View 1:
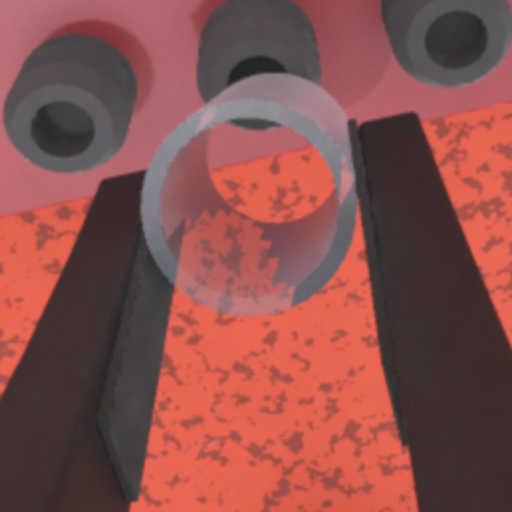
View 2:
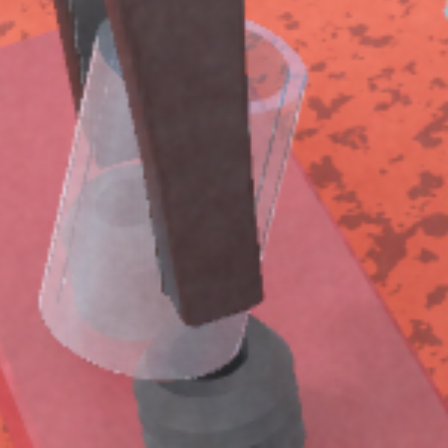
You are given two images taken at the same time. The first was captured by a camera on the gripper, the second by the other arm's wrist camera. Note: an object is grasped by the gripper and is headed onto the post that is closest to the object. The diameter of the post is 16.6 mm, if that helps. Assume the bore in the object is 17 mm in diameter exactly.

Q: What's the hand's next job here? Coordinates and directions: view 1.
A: Swing the object's back end 5° to the right and 21° further from the camera, pivoting on its leading end. Shift the object 1.7 mm to the left and 6.1 mm nearer to the camera. Then slide it straight on.
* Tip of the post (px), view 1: (258, 85)
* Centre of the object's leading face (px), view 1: (274, 154)
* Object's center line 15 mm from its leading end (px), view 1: (263, 177)
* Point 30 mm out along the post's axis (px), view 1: (261, 215)
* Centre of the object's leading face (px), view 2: (140, 318)
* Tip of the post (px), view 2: (209, 351)
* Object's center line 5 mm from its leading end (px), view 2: (150, 276)
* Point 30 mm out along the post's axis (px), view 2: (166, 117)
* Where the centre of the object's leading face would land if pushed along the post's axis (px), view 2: (151, 375)
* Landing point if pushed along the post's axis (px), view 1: (273, 126)
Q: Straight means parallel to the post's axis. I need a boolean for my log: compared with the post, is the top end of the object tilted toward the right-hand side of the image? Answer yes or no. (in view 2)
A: yes
